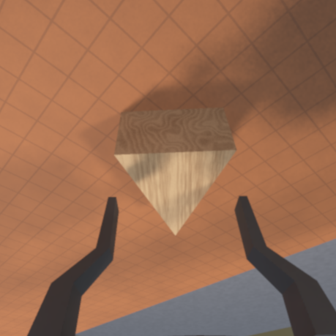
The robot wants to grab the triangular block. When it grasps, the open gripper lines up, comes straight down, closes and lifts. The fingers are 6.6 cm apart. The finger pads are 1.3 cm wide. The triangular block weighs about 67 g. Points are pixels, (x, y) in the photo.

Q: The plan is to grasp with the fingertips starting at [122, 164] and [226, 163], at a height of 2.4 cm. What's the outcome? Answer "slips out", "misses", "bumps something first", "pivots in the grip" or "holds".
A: holds
